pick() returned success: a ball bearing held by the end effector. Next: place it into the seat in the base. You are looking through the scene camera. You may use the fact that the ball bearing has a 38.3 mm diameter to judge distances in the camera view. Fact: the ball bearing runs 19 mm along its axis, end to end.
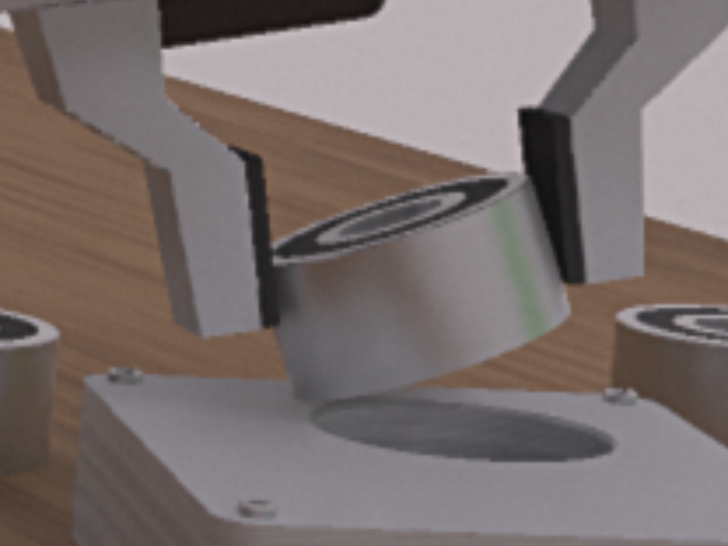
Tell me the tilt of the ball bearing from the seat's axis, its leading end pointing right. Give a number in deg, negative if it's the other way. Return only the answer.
22
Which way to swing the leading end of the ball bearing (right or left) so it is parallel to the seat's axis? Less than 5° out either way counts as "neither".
left
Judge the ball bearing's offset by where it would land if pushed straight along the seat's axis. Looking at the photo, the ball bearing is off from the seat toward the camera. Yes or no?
No
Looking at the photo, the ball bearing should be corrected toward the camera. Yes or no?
Yes
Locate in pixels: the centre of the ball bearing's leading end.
(431,351)
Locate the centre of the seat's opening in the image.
(462,430)
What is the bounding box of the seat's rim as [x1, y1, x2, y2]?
[313, 401, 612, 461]
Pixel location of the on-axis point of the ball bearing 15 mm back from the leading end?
(398,243)
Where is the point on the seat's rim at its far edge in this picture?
(464,404)
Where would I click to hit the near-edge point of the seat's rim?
(461,457)
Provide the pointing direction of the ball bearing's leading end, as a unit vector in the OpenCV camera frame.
[0.29, 0.95, 0.04]
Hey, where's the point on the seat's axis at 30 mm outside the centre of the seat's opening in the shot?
(481,200)
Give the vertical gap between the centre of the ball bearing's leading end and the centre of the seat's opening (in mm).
8 mm
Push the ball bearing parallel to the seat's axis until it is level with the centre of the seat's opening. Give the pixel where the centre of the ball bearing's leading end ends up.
(426,413)
